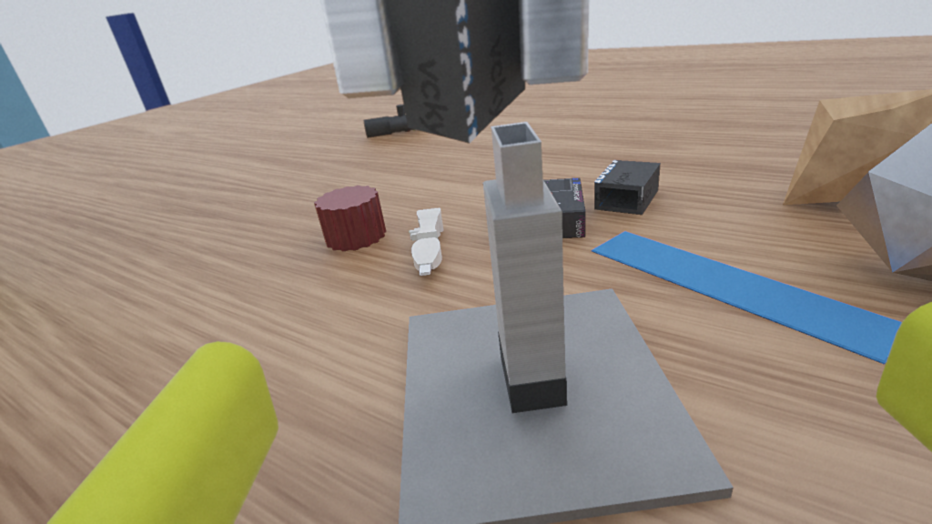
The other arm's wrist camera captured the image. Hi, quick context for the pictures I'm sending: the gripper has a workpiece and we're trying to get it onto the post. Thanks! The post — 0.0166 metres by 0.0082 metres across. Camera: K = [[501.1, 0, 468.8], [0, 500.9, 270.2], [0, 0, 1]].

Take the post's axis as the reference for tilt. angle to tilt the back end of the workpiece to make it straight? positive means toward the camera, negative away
-16°
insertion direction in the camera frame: [0.11, 0.86, 0.50]

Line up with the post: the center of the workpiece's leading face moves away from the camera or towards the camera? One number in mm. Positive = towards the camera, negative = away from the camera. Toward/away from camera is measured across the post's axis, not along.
-1
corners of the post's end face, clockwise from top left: (491, 126), (526, 121), (541, 141), (500, 147)

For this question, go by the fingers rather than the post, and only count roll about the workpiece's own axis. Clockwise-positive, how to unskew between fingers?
-27°

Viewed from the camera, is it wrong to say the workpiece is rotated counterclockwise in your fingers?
Yes
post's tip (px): (514, 133)
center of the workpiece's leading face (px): (468, 109)
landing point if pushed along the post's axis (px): (472, 139)
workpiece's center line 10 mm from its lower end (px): (464, 61)
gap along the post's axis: 6 mm

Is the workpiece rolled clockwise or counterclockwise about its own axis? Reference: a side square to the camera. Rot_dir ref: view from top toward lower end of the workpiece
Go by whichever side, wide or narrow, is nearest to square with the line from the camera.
clockwise

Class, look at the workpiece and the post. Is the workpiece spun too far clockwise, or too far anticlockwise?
clockwise

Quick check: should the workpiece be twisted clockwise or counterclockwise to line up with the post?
counterclockwise

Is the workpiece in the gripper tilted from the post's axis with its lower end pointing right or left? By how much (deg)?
1° left
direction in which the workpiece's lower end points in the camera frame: [0.09, 0.69, 0.72]
